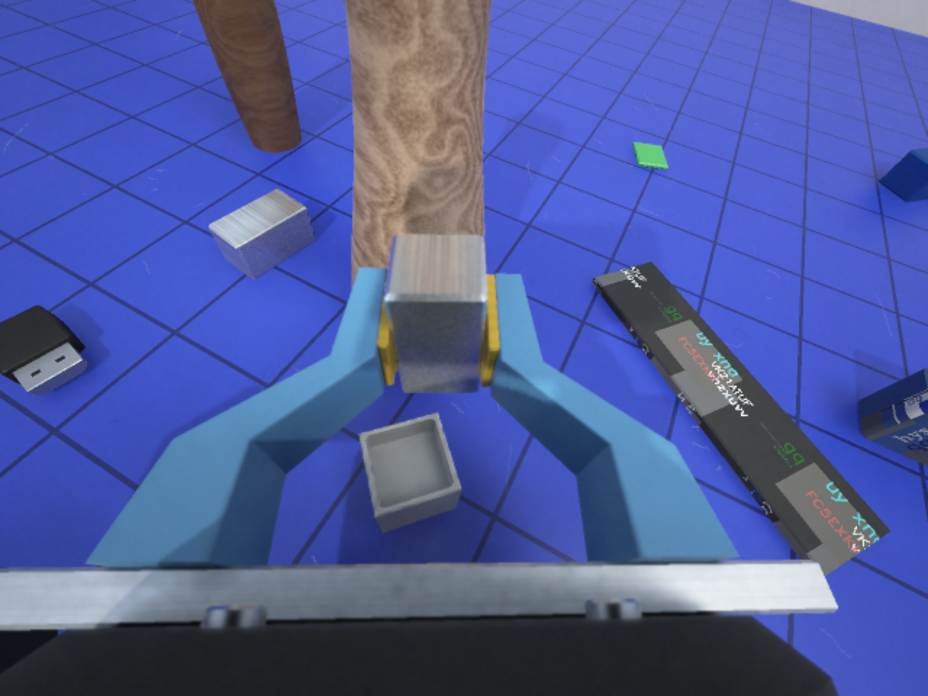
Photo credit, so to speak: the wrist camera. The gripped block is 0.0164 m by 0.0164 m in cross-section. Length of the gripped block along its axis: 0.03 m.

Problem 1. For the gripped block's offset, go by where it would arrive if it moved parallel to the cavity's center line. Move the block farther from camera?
No

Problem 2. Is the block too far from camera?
Yes

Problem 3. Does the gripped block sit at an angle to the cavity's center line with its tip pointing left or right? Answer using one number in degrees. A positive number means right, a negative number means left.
+4

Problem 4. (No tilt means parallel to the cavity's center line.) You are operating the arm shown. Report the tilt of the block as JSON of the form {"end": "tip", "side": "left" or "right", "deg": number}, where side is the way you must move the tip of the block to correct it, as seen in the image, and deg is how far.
{"end": "tip", "side": "left", "deg": 4}

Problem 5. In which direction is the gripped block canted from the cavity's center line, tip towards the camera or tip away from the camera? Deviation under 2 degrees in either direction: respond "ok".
towards

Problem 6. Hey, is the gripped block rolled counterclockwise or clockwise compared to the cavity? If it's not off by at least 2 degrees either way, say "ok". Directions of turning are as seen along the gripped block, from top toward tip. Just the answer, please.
clockwise

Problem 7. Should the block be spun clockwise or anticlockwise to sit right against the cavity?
anticlockwise
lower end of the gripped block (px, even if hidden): [441, 363]
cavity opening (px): [408, 460]
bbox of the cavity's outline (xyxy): [364, 417, 455, 509]
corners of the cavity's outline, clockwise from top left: [364, 436], [434, 417], [455, 485], [379, 509]
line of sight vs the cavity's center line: 18 degrees
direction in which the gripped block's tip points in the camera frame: [-0.03, 0.61, 0.79]
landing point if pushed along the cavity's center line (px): [438, 396]
